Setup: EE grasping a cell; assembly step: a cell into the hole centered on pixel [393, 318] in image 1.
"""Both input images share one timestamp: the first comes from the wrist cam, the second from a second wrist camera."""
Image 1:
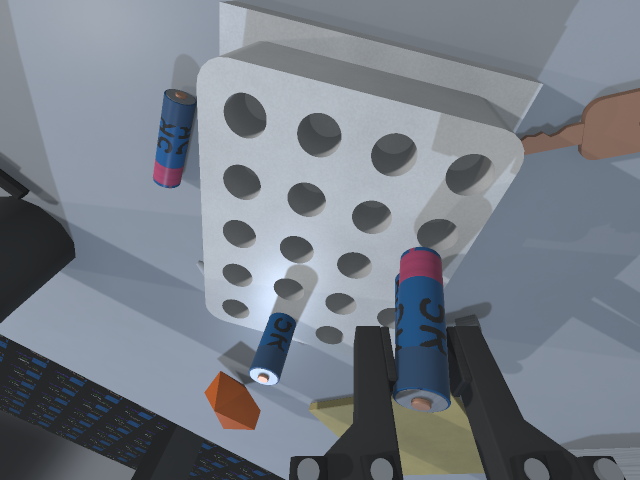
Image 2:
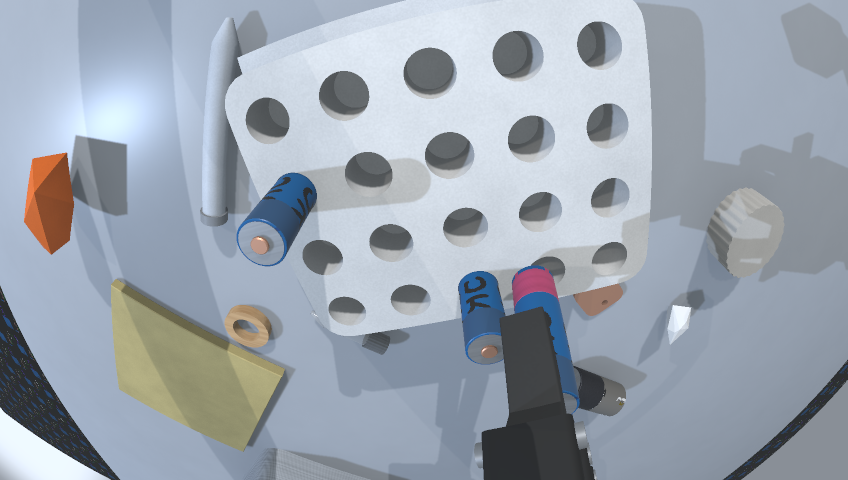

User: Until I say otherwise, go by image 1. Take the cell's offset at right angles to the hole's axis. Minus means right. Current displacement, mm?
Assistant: -11.4 mm
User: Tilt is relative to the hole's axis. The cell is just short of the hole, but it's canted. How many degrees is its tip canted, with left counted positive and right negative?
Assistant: -3°
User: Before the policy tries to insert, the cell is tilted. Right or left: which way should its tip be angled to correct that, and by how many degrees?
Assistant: Left, 3 degrees
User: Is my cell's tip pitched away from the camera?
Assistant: No.
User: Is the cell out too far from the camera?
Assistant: No
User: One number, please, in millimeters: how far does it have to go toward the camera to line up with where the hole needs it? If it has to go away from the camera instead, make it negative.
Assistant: -42.3 mm
